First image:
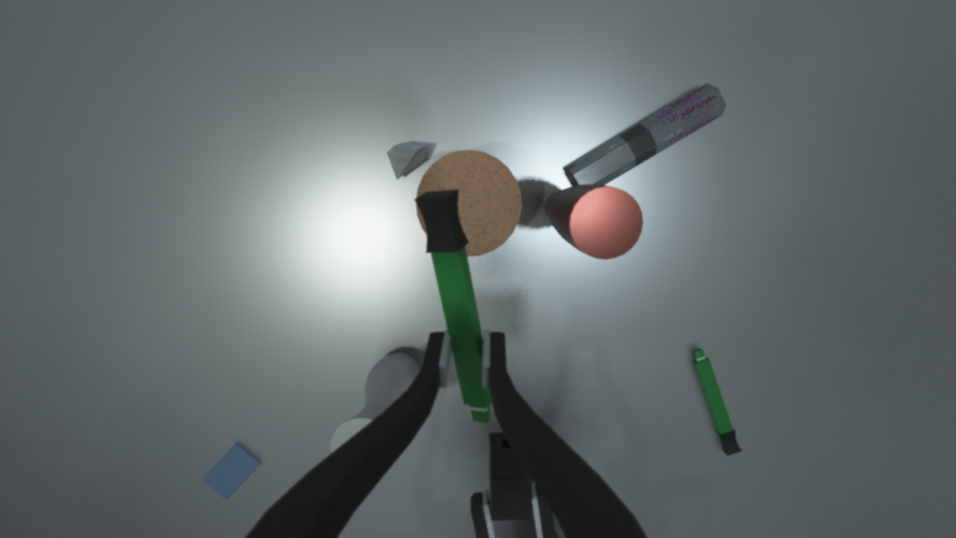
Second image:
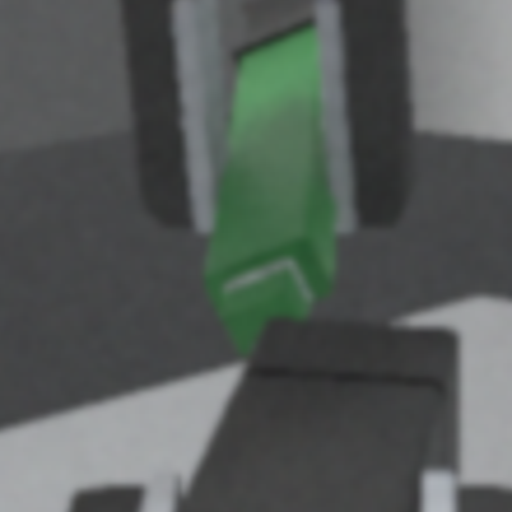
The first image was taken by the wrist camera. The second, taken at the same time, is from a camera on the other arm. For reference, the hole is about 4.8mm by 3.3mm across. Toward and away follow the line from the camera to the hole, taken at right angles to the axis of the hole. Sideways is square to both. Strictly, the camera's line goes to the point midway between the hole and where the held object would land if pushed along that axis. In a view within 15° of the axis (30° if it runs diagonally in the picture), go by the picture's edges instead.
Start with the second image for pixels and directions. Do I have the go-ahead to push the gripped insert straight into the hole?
No. Swing the gripped insert's back end 8° right and 4° toward the camera, pivoting on its tip. Turn it 24° counterclockwise, as seen from its back end. Move the gripped insert 7.1 mm right and 2.8 mm toward the camera. Then guide it straight in.
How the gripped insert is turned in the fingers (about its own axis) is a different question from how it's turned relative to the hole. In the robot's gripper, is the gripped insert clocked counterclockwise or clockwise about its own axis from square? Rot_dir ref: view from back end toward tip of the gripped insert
Clockwise
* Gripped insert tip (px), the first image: [482, 418]
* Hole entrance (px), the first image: [510, 443]
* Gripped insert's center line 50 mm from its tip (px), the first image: [446, 244]
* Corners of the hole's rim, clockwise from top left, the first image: [501, 439], [518, 439], [519, 447], [502, 448]
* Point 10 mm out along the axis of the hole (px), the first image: [510, 414]
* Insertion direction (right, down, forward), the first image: [0.01, 0.93, 0.38]
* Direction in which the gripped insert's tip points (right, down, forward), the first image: [0.17, 0.91, 0.37]
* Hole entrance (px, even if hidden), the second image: [363, 396]
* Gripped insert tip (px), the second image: [264, 323]
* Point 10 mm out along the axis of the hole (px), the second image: [389, 323]
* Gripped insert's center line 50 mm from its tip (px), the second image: [293, 62]
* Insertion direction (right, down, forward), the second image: [-0.14, 0.37, -0.92]
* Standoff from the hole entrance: 8.8 mm
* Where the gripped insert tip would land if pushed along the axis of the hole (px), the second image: [233, 388]
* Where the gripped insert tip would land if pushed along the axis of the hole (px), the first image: [482, 444]
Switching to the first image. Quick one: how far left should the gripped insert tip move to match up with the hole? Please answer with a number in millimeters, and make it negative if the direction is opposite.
-7.6
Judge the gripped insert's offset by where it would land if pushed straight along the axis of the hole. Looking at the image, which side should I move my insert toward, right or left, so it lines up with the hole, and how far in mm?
Right, 7.6 mm
